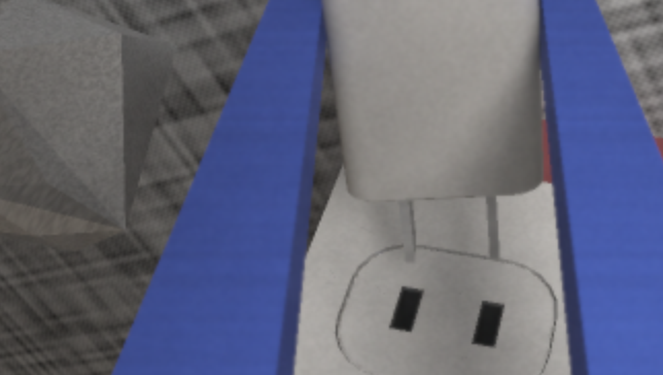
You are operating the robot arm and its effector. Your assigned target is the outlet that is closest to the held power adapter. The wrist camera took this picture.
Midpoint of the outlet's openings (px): (447, 316)
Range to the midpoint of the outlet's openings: 19.5 cm
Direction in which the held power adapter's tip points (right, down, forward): [0.07, 0.84, 0.53]
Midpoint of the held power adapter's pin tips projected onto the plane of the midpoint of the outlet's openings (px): (451, 282)
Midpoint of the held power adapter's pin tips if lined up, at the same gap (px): (447, 281)
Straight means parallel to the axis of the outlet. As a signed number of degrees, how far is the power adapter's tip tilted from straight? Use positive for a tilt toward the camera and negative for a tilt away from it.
+5.7°
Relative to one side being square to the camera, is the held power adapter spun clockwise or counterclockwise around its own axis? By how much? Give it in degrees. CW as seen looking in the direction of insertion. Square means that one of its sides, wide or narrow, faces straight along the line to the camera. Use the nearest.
2.6 deg clockwise
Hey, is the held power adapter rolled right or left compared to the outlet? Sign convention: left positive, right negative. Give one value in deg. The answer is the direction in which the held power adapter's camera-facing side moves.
-12.8
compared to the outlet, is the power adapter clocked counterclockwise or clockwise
counterclockwise
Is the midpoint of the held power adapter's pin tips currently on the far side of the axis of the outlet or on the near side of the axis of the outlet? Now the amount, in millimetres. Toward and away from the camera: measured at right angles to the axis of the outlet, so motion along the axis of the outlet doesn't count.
6.6 mm to the far side
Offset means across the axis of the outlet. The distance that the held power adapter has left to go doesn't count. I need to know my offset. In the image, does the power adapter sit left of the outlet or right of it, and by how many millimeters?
Right of it, 0.6 mm
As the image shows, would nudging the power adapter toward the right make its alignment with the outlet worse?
Yes
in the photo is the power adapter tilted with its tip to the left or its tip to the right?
right
